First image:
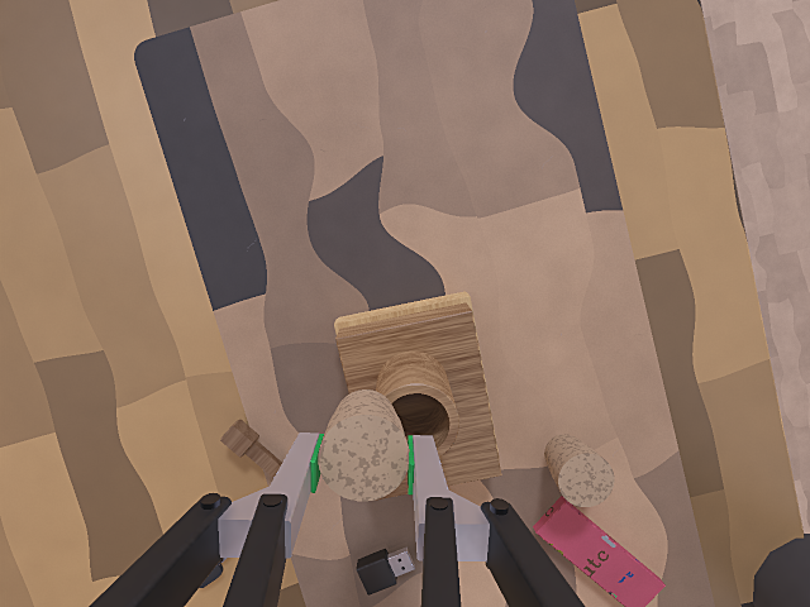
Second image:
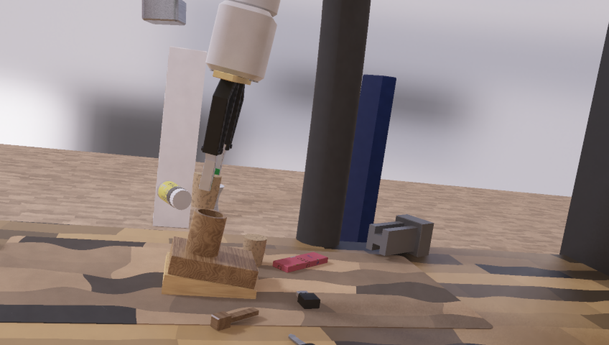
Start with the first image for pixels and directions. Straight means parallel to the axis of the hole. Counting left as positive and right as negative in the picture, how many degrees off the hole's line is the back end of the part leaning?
-3°
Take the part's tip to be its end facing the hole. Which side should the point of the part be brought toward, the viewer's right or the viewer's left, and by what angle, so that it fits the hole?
The viewer's right, 3°
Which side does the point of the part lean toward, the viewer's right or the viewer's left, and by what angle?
The viewer's left, 3°
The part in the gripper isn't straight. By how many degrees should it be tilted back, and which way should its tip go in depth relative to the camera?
5°, tip toward the camera
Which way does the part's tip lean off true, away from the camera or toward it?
Away
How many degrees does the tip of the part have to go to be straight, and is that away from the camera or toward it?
5°, toward the camera
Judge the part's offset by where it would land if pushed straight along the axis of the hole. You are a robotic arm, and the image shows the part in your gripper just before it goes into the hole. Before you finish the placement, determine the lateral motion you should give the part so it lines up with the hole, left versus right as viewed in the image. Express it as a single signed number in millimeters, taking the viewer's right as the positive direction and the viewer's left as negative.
+20 mm
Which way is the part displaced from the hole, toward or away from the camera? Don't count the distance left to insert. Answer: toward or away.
toward
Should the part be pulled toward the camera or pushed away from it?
pushed
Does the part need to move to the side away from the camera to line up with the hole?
Yes
